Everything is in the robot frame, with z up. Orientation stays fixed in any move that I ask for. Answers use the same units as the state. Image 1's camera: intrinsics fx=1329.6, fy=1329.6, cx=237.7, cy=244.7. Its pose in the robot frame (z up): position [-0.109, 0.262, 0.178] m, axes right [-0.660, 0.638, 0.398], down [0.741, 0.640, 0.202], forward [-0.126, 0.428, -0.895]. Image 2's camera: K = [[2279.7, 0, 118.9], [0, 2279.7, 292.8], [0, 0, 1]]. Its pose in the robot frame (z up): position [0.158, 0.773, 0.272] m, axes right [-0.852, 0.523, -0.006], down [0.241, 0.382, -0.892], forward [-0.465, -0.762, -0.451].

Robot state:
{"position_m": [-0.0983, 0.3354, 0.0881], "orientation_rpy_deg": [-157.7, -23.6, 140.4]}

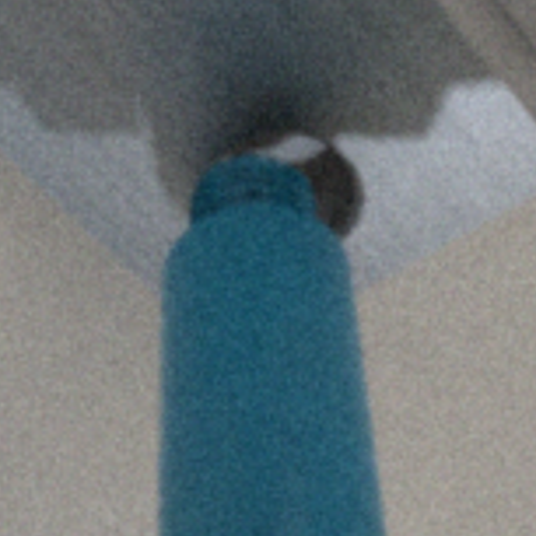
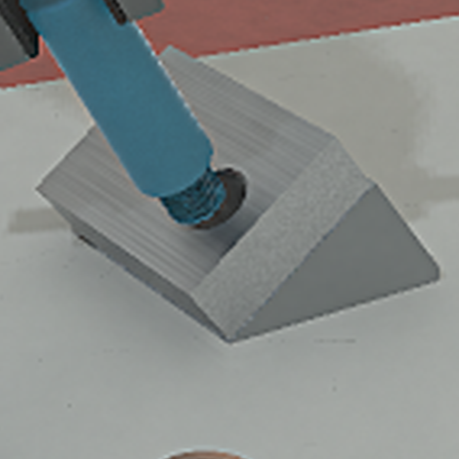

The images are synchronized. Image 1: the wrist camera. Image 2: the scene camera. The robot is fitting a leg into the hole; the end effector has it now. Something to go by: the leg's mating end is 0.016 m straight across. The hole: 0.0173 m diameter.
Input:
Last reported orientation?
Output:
[-157.7, -23.6, 140.4]

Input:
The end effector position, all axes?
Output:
[-0.0983, 0.3354, 0.0881]
